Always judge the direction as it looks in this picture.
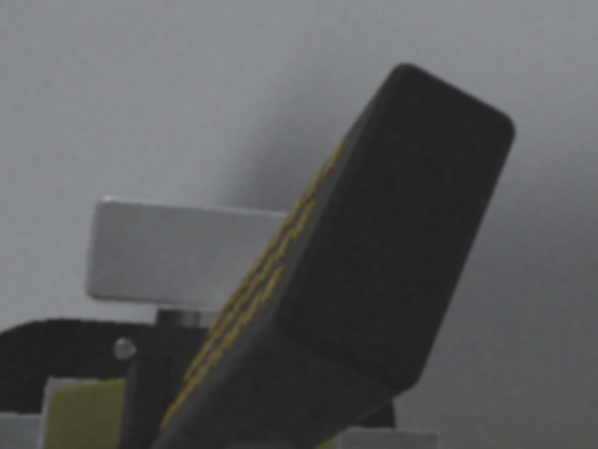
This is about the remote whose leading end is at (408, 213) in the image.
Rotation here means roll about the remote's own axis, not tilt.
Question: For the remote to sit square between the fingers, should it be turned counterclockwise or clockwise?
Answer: counterclockwise

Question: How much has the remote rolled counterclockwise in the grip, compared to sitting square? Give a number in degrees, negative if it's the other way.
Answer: -22
